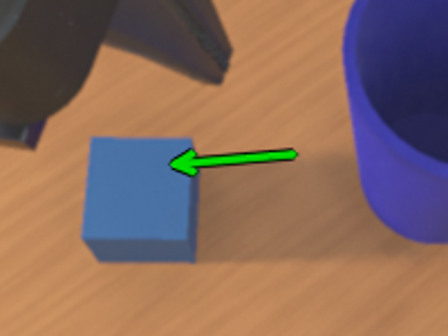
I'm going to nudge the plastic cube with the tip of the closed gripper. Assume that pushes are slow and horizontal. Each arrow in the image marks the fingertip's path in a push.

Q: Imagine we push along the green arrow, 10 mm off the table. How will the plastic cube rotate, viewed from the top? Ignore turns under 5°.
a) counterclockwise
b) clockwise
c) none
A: a

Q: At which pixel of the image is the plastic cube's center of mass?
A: (144, 201)

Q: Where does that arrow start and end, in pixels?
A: From (292, 154) to (174, 164)
